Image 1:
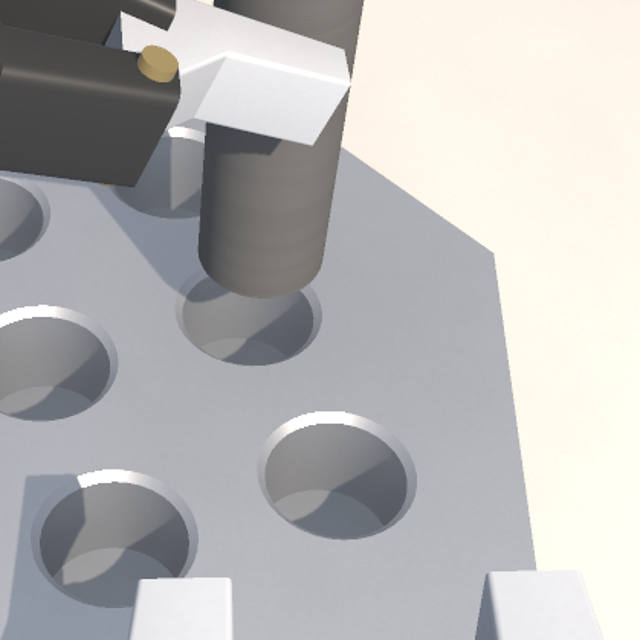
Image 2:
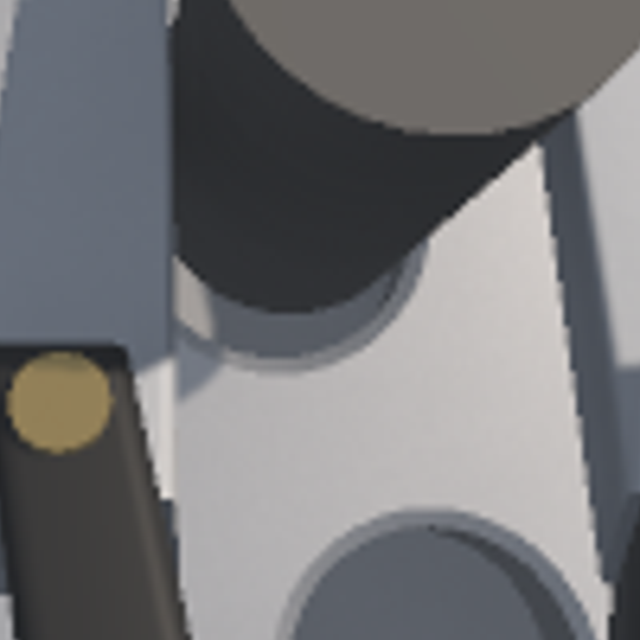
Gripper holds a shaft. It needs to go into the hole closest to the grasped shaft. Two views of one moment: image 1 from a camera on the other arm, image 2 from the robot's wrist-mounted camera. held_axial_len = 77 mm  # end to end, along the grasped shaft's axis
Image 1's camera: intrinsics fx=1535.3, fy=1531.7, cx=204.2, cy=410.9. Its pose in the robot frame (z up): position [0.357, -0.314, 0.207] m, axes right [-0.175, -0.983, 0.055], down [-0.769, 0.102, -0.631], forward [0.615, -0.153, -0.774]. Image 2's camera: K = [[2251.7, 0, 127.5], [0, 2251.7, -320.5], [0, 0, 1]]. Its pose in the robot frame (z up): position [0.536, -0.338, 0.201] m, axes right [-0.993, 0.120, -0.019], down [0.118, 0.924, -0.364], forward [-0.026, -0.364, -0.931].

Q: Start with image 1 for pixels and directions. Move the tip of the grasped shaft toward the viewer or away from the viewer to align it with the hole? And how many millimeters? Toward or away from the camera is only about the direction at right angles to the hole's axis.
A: 0.1 mm away
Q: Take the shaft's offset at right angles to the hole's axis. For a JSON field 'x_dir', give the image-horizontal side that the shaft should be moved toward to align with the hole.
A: left
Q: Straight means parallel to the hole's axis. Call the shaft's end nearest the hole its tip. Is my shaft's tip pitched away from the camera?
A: Yes.
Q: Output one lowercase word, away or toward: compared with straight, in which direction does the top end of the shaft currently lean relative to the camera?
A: toward
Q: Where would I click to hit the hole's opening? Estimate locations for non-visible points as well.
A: (248, 310)
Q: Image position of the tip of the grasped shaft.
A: (260, 251)
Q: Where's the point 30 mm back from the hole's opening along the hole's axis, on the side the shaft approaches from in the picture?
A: (264, 174)
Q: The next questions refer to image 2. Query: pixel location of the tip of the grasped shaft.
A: (286, 173)
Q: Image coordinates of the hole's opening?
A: (274, 211)
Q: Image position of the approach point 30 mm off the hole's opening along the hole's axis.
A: (293, 146)
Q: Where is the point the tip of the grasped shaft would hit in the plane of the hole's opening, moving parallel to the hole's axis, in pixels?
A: (277, 201)
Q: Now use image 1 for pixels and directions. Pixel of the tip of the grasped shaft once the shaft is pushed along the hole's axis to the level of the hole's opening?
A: (253, 311)
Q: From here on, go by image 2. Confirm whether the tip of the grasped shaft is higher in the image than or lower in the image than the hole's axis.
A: Higher
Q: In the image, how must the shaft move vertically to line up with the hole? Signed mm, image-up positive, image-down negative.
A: -0.8 mm
